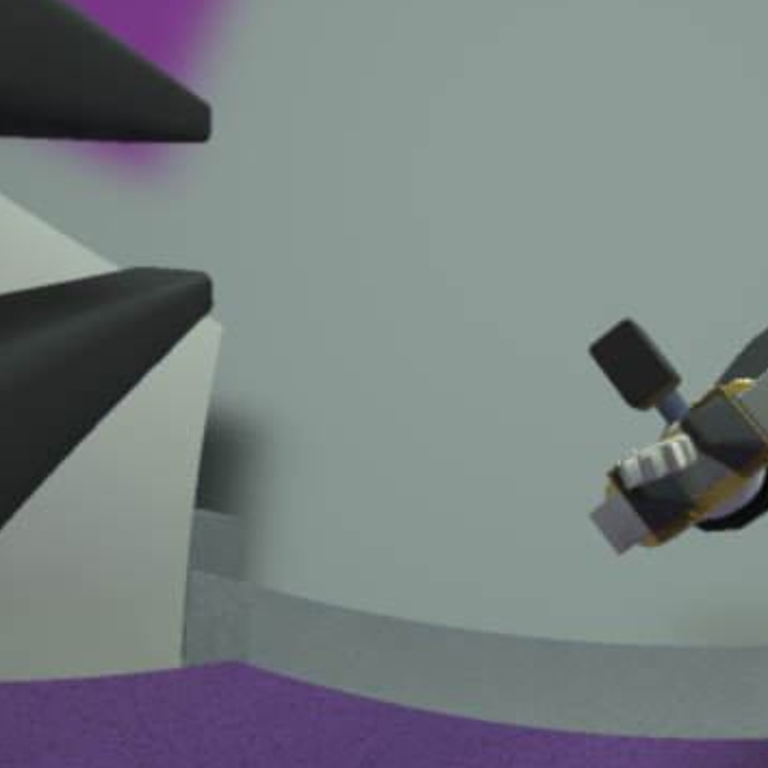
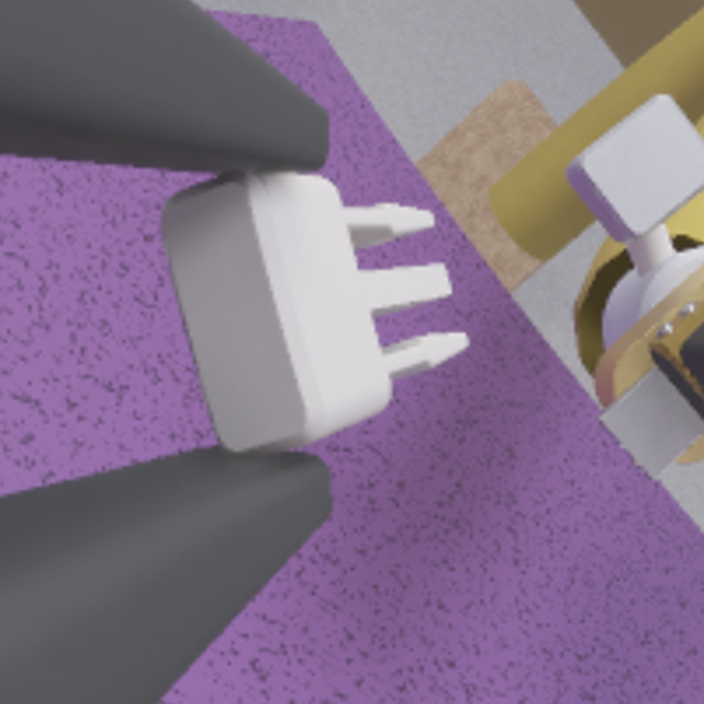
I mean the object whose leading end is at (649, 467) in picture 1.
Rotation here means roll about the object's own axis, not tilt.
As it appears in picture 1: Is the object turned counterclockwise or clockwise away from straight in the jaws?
clockwise

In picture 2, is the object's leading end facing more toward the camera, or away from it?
away

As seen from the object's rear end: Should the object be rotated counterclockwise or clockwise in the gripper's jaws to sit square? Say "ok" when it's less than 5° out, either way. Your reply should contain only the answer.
clockwise
